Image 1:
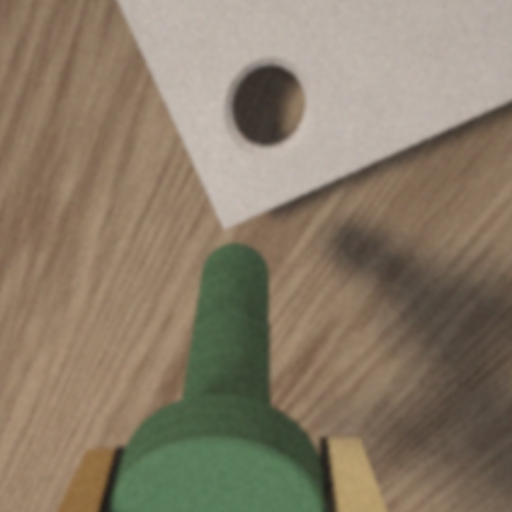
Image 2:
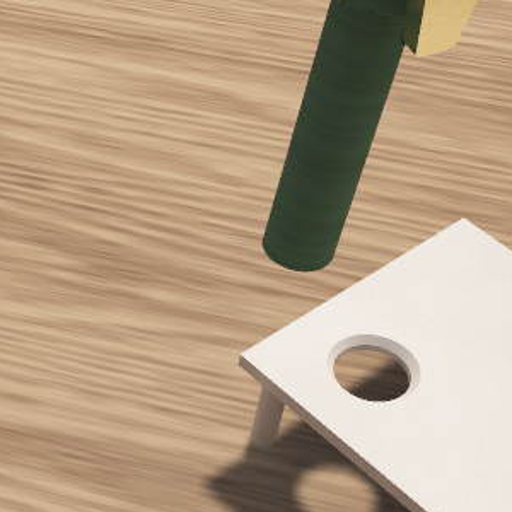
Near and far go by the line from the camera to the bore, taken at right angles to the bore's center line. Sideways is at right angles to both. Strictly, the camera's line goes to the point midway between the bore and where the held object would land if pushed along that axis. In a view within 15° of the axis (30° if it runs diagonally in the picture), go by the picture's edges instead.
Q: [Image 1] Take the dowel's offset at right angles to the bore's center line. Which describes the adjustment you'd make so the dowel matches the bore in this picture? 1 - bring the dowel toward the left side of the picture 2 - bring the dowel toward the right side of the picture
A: 2
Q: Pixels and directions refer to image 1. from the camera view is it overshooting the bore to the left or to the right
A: to the left
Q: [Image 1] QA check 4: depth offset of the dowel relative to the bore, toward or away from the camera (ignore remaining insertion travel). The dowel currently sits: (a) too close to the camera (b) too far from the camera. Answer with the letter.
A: b
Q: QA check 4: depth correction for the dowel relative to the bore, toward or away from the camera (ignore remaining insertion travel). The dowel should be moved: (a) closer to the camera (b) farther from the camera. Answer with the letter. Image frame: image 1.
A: a
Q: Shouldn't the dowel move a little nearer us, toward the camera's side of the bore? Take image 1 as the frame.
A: Yes
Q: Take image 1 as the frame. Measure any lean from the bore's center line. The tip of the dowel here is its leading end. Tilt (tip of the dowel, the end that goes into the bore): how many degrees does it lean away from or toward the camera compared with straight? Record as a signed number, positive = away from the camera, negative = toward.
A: 3°
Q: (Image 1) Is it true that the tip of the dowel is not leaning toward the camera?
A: Yes
